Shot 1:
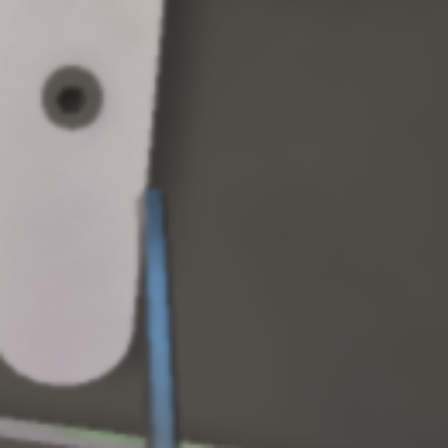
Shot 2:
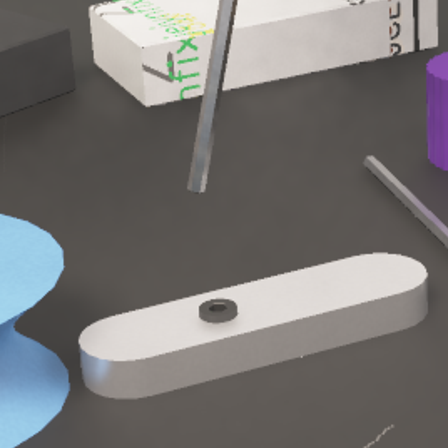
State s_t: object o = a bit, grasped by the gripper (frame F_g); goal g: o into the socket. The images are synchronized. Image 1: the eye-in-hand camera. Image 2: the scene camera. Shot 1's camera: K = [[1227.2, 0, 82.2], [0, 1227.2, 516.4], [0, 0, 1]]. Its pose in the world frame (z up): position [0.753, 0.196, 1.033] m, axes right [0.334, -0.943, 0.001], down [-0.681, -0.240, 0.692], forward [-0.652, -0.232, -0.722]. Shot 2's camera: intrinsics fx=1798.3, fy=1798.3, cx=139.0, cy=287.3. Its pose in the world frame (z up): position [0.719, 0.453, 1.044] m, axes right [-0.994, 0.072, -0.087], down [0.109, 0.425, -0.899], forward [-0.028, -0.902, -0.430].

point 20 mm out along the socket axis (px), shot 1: (71, 195)
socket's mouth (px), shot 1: (72, 101)
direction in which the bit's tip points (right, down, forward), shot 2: [-0.15, 0.93, 0.33]
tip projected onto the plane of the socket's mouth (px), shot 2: (203, 289)
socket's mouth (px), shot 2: (217, 307)
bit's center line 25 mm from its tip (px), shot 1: (161, 406)
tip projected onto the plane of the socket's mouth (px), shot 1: (144, 110)
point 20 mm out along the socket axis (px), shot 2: (209, 199)
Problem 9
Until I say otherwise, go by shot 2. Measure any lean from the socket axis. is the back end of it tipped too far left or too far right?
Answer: right
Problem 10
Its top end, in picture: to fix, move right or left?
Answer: left
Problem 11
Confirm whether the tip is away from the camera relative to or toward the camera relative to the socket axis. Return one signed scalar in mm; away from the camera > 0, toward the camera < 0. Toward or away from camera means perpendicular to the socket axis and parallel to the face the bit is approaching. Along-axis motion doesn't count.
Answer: 8
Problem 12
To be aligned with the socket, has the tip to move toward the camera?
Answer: yes
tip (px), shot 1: (151, 197)
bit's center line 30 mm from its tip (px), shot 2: (225, 18)
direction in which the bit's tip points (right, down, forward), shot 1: [0.00, -0.86, 0.52]
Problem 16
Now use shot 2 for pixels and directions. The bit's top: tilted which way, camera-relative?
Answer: Away from the camera.
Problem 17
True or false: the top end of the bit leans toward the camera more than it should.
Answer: False
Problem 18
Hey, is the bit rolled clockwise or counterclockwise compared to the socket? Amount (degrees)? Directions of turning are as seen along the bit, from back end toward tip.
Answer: Unclear from this view: somewhere between 11° clockwise and 19° counterclockwise. I'd look again from closer, or from another side.
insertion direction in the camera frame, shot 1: [0.00, -0.69, 0.72]
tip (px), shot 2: (195, 191)
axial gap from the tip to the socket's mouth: 19 mm
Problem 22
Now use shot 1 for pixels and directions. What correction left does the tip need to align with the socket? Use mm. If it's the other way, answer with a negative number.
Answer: 8
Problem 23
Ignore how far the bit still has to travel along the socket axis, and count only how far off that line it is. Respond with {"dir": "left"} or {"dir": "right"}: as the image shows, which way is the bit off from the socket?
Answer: {"dir": "right"}
